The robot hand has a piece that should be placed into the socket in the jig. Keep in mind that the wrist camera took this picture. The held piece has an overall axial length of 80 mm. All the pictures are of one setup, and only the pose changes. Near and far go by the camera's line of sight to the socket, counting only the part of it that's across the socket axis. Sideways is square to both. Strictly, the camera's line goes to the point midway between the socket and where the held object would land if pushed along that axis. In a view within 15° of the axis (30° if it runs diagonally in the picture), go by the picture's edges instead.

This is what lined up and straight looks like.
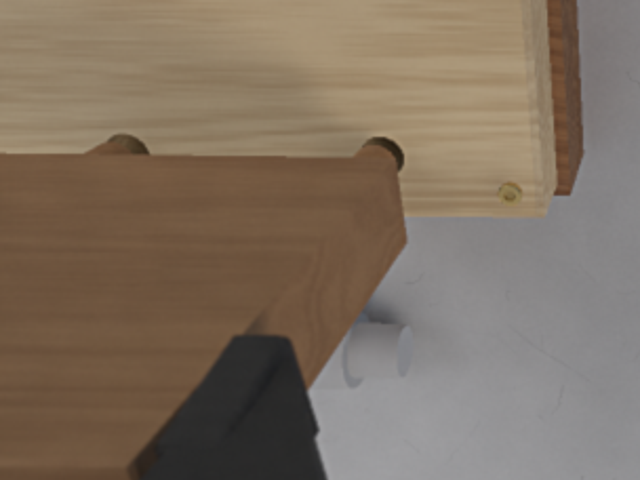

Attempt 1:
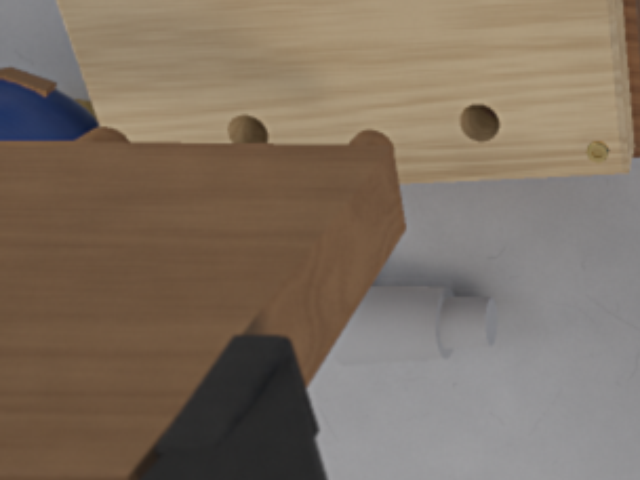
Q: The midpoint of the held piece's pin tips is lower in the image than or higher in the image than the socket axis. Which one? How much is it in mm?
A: Higher, 2.5 mm
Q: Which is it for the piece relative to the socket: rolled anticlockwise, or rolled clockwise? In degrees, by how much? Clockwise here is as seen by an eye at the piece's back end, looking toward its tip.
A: Clockwise, 4 degrees
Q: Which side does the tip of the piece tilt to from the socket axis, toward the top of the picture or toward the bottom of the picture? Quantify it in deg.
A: Up, 4 degrees
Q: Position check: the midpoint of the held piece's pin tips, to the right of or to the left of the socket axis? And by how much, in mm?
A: Left, 13.9 mm
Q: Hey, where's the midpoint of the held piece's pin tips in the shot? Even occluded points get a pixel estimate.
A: [244, 146]
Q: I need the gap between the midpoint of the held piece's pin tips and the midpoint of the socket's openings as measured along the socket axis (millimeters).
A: 16.4 mm

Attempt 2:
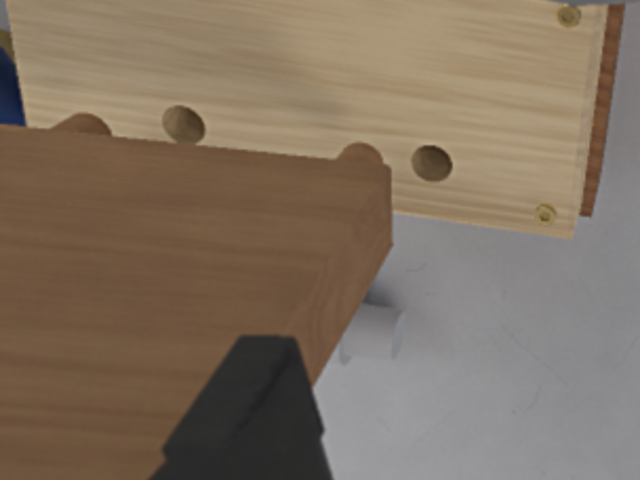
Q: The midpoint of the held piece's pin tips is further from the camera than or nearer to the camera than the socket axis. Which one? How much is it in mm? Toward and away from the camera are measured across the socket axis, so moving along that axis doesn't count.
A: Further, 4.8 mm
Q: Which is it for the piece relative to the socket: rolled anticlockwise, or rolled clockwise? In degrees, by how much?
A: Anticlockwise, 2 degrees
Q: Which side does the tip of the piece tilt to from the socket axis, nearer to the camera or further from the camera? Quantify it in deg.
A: 0 degrees
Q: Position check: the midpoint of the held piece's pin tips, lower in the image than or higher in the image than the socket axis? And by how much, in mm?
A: Higher, 8.2 mm
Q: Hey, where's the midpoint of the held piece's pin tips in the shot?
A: [229, 145]
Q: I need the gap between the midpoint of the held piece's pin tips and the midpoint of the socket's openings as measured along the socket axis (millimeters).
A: 9.7 mm

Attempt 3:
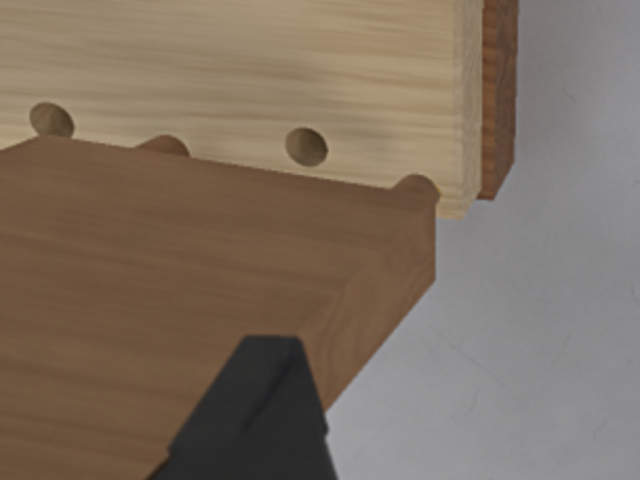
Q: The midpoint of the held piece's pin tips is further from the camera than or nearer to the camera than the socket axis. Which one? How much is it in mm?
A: Nearer, 17.2 mm
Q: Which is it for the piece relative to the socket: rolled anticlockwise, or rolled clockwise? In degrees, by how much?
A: Clockwise, 1 degree
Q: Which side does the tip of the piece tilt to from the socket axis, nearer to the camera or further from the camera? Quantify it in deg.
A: Nearer, 6 degrees
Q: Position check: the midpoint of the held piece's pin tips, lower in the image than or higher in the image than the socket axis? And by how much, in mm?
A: Lower, 15.9 mm
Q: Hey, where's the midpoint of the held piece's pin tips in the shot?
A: [295, 172]
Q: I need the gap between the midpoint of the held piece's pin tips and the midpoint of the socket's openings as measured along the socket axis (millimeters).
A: 7.6 mm

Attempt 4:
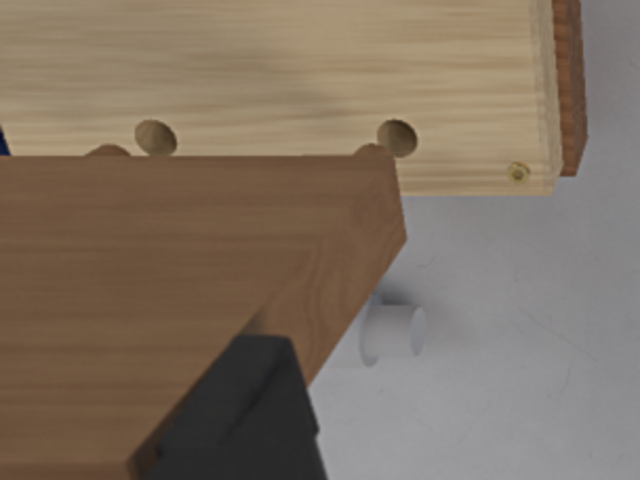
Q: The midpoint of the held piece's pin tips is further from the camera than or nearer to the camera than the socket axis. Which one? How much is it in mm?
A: 0.0 mm
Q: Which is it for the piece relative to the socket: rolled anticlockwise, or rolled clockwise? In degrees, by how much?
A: 0 degrees
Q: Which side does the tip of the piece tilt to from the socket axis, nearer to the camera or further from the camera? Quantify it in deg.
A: 0 degrees
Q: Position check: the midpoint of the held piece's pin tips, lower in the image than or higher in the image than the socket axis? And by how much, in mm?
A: 0.0 mm
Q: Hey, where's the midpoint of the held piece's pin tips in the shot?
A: [246, 161]
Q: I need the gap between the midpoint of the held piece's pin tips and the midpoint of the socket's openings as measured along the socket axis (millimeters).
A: 11.2 mm
